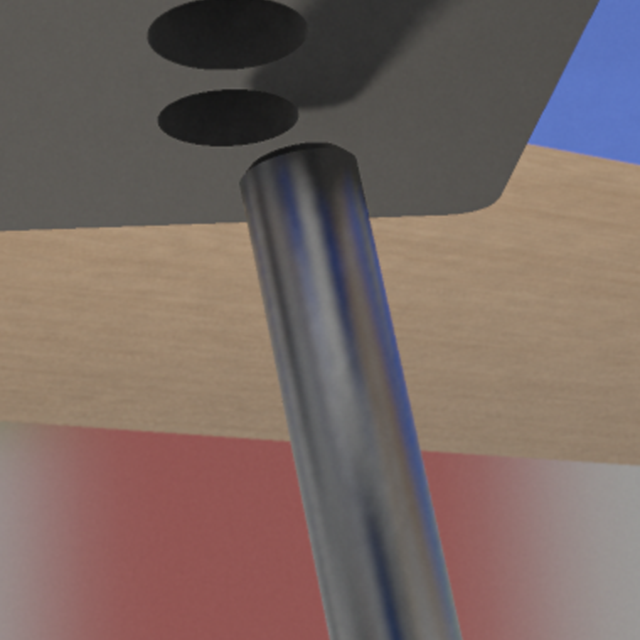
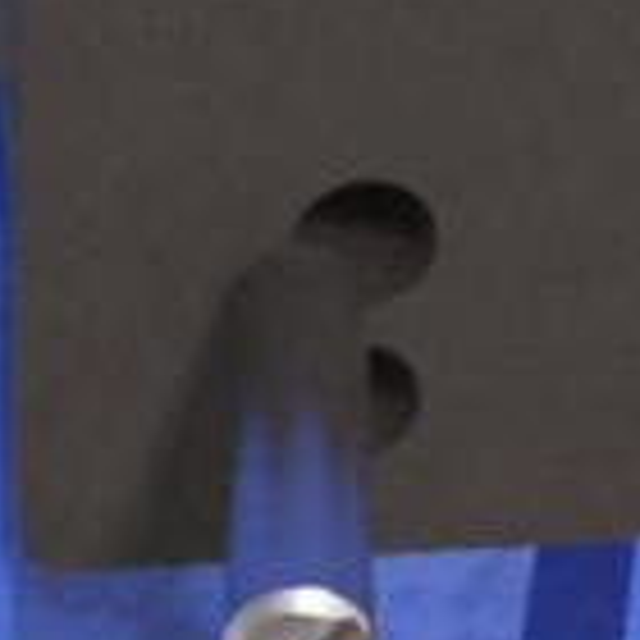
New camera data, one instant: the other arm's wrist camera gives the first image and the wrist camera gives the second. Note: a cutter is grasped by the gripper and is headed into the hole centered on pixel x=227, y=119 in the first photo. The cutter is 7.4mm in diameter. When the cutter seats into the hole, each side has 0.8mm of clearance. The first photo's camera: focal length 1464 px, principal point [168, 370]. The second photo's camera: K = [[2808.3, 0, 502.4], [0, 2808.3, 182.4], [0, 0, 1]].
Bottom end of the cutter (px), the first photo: [295, 162]
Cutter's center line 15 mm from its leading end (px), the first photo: [344, 394]
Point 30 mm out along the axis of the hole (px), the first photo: [244, 597]
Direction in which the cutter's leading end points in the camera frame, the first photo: [-0.17, -0.96, 0.24]
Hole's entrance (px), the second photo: [363, 245]
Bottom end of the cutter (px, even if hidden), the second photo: [302, 291]
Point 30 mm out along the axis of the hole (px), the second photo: [460, 570]
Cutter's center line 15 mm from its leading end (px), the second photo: [300, 448]
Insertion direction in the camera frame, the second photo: [-0.20, -0.53, 0.83]
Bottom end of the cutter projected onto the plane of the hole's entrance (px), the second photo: [293, 259]
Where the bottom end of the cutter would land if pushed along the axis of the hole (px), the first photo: [293, 111]
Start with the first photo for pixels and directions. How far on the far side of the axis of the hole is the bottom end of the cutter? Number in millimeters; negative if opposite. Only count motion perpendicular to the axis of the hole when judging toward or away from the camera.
-0.7
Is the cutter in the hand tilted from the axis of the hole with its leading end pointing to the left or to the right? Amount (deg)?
9 degrees left
